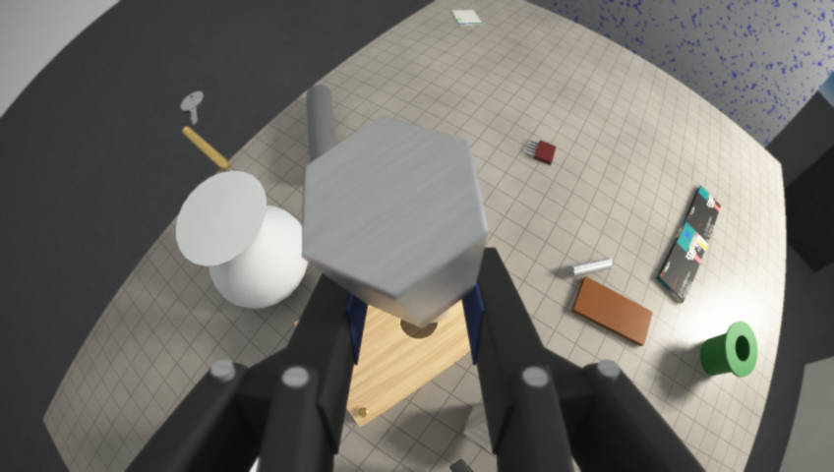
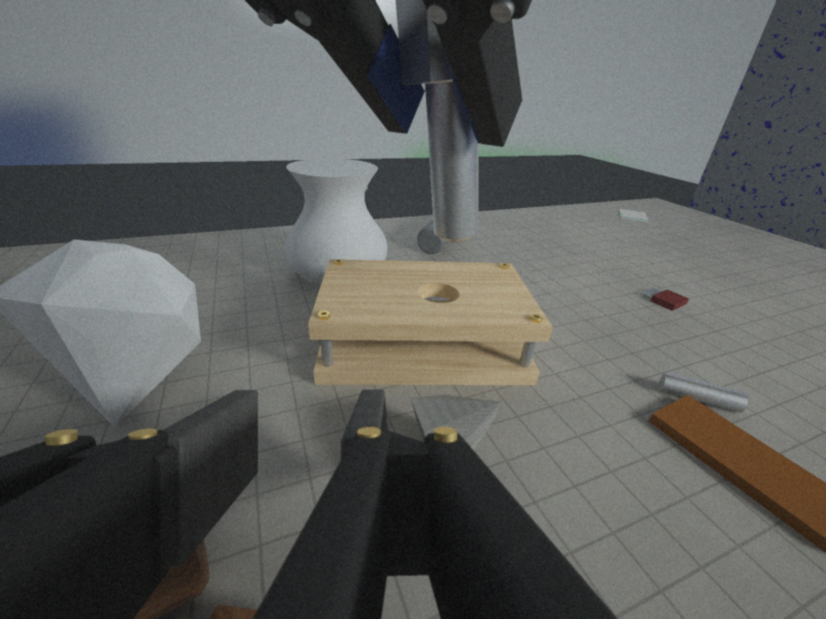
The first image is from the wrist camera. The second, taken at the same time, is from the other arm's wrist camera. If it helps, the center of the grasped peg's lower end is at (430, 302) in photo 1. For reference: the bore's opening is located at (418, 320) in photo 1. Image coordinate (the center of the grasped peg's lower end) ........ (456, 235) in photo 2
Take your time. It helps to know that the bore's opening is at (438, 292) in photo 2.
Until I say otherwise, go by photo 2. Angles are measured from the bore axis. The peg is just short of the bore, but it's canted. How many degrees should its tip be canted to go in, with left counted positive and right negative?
+8°

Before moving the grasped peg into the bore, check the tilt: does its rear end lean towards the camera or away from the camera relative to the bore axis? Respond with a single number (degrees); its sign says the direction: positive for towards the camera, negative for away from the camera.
+2
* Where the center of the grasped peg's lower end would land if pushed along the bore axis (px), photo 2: (449, 294)

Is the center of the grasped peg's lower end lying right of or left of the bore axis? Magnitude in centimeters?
0.51 cm right

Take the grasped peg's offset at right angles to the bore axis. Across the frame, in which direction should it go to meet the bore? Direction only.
left
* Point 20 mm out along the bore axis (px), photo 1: (419, 311)
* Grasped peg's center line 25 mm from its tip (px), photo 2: (454, 175)
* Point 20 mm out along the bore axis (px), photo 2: (442, 253)
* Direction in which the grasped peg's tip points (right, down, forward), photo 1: [0.11, 0.34, 0.94]
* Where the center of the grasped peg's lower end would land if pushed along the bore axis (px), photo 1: (428, 316)
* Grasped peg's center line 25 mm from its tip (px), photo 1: (425, 290)
